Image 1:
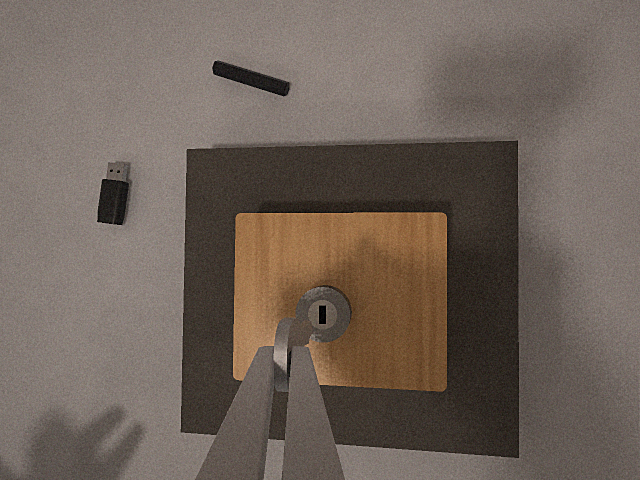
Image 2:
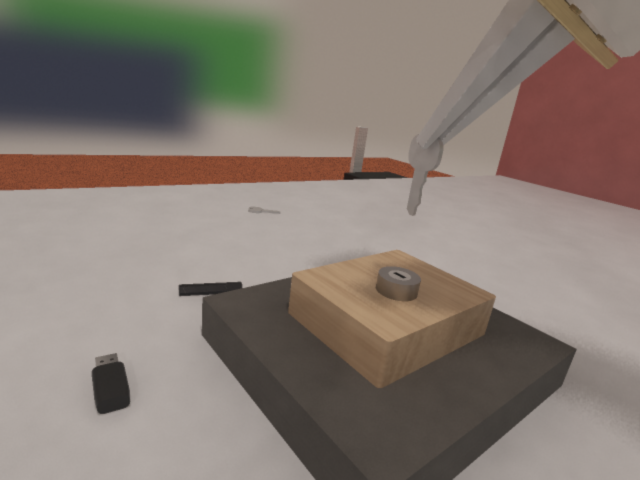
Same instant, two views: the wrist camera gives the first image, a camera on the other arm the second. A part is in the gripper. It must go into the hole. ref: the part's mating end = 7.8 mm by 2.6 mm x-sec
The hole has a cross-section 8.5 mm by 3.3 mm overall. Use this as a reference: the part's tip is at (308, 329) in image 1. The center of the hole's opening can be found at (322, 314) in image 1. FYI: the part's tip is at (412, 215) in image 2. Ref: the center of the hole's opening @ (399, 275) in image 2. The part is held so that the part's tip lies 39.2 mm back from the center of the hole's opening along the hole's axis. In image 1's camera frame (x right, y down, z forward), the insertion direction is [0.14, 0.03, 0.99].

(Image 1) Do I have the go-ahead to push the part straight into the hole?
Yes. It's lined up and straight, so slide it straight in.
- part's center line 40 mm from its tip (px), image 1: (285, 356)
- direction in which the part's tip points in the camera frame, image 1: [0.14, 0.03, 0.99]
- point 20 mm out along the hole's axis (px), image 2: (405, 245)
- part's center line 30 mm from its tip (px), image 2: (422, 164)
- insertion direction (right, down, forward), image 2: [-0.11, 0.93, 0.34]
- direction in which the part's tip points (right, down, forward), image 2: [-0.11, 0.93, 0.34]
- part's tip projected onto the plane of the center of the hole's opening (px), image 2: (399, 275)
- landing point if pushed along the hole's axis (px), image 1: (322, 314)
